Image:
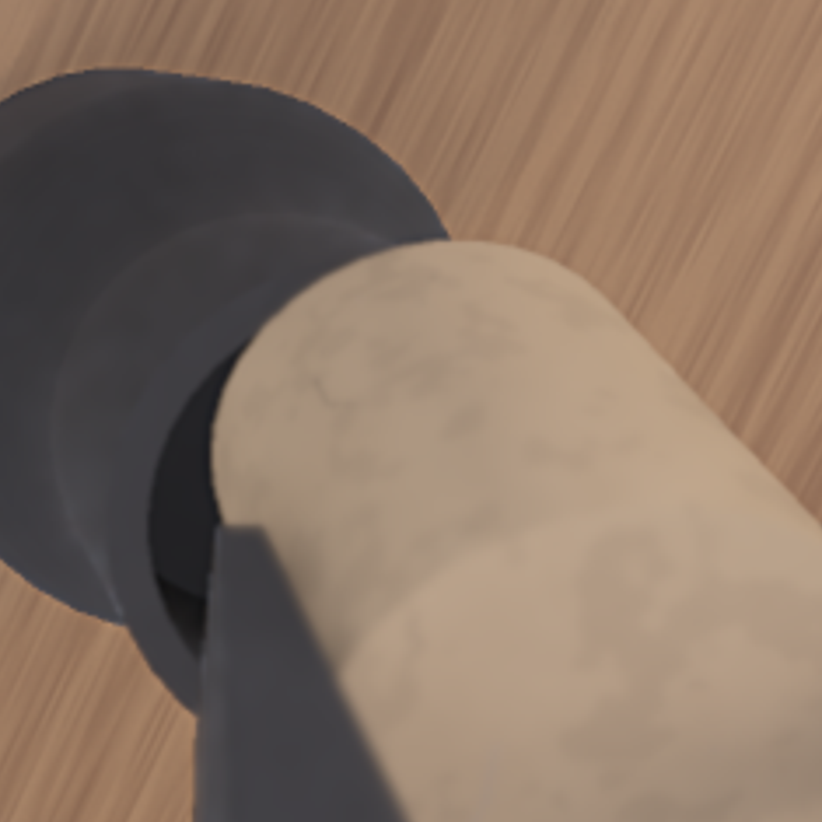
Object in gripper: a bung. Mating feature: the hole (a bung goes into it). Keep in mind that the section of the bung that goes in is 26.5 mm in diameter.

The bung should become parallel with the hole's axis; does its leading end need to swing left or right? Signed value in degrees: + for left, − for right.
-1
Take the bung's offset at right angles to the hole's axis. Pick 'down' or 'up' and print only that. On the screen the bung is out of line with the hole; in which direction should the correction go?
down
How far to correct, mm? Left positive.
2 mm
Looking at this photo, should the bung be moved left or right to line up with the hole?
It should be moved left.
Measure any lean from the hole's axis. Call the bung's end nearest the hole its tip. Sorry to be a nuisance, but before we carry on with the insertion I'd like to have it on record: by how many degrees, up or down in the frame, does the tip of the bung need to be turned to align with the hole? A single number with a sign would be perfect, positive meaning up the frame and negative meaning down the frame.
-18°
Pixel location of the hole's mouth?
x=372, y=521
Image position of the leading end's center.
x=429, y=438
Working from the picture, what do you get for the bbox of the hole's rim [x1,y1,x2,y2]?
[147, 299, 598, 737]
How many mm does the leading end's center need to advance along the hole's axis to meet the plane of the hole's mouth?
5 mm
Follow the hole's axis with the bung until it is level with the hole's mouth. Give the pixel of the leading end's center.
x=405, y=422
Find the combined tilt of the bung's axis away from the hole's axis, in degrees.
18
